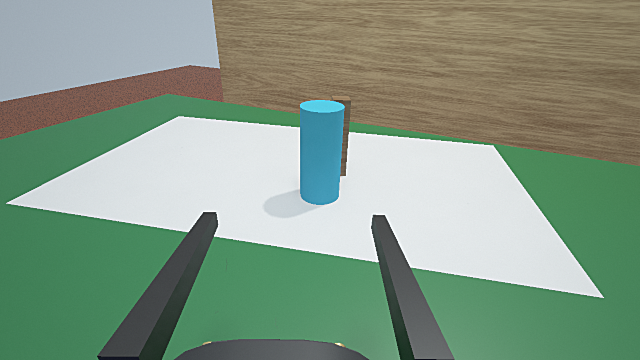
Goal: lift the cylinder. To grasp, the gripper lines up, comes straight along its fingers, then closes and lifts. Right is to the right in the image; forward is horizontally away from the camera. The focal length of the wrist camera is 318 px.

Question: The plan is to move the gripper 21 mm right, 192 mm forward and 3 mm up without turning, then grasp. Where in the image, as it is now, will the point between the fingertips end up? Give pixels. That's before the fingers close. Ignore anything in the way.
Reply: (327, 111)

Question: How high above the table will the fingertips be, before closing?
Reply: 104 mm

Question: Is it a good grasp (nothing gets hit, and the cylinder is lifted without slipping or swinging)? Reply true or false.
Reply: true

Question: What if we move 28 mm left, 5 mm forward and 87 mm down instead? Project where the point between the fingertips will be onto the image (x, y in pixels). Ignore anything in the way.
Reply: (255, 318)

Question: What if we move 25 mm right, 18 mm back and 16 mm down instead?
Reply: (341, 266)

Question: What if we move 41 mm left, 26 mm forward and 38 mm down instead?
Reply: (236, 241)

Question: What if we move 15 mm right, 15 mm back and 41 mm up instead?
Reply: (324, 163)
